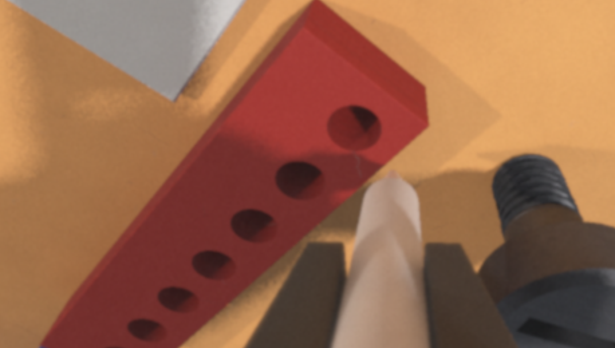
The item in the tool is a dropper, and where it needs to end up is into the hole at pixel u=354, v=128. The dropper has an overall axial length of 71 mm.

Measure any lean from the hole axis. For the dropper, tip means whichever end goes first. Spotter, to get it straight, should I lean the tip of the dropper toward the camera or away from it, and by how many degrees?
Toward the camera, 19.9°
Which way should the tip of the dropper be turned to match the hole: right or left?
Left
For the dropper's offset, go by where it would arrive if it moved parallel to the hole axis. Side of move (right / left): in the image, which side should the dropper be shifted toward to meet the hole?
Left
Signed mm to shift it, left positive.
9.1 mm
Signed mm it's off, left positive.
-9.1 mm
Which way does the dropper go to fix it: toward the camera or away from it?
Toward the camera, 9.4 mm.
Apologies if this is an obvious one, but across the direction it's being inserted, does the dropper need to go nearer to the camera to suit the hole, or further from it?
nearer
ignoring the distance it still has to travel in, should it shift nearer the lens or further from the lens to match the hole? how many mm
nearer the lens, 9.4 mm
